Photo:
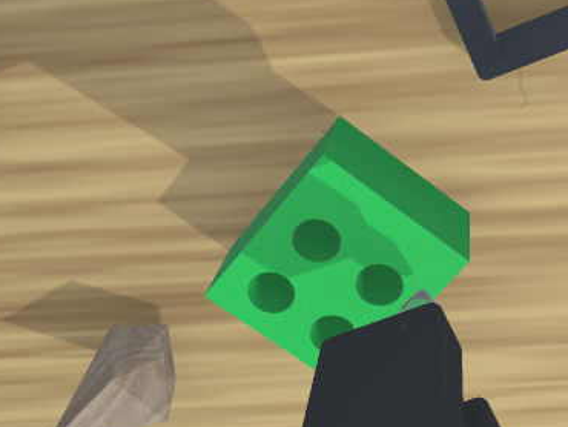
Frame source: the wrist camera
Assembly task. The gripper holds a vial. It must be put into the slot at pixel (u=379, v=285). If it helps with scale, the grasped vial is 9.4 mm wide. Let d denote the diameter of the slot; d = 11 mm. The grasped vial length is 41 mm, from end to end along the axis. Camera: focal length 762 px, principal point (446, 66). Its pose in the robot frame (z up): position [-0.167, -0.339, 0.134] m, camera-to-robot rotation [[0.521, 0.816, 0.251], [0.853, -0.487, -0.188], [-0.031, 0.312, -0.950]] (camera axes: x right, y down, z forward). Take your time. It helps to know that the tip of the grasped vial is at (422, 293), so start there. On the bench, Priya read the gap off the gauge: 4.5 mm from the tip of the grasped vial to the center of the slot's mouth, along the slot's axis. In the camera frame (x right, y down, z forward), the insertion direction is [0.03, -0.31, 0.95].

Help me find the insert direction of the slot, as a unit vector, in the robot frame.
[0.00, 0.00, -1.00]
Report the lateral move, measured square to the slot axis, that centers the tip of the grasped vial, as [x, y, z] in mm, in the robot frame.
[-4.4, -9.2, 0.0]
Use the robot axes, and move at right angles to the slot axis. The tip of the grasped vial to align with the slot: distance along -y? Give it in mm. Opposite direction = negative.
9.2
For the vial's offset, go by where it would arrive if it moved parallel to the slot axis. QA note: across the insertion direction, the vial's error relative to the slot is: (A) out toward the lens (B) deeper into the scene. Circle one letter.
A
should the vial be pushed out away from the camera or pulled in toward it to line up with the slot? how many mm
pushed out away from the camera, 2.6 mm
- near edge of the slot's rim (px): (382, 264)
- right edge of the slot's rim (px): (403, 288)
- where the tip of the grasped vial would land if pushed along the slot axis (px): (423, 281)
